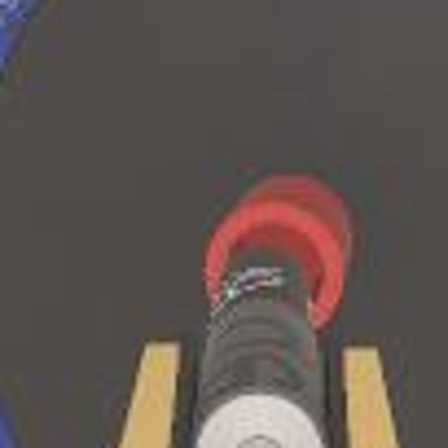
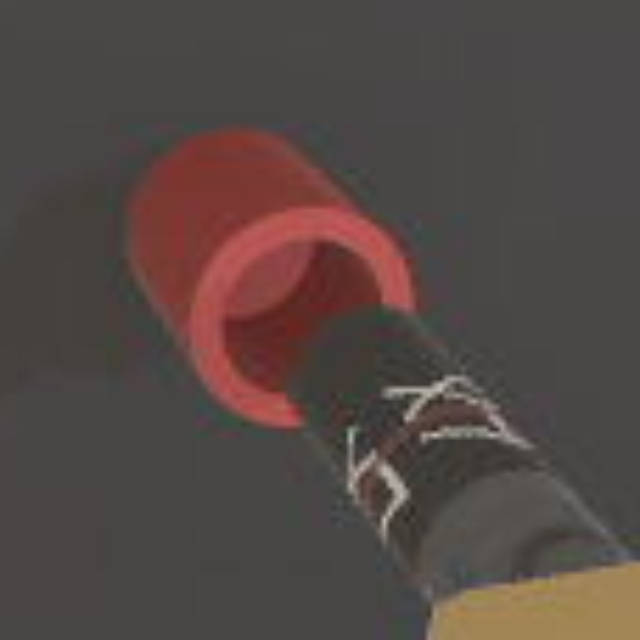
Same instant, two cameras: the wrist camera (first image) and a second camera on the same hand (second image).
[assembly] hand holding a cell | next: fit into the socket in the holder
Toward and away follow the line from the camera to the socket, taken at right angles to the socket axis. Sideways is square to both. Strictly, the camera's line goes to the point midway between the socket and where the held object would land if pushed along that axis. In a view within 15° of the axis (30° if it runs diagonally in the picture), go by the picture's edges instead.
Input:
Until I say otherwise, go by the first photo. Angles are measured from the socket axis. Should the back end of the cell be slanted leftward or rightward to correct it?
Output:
It should be slanted leftward.
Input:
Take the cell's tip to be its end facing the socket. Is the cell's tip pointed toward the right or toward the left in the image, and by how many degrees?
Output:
Toward the left, 7°
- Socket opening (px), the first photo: (273, 272)
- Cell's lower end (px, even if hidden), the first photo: (262, 290)
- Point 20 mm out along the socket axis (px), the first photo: (249, 322)
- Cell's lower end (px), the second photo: (357, 370)
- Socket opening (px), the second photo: (302, 318)
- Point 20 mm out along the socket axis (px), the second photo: (405, 437)
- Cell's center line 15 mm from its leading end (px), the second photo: (453, 490)
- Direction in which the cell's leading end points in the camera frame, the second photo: [-0.51, -0.32, 0.80]
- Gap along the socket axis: 10.0 mm
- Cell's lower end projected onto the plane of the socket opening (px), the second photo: (309, 315)
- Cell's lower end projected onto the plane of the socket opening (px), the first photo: (273, 268)
